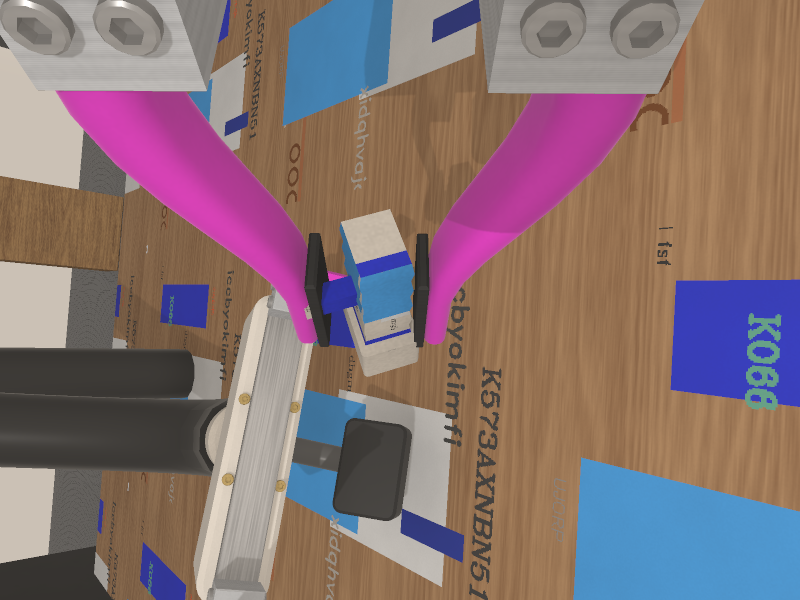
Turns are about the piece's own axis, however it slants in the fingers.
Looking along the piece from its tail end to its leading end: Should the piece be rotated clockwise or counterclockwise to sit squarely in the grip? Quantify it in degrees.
18 deg clockwise
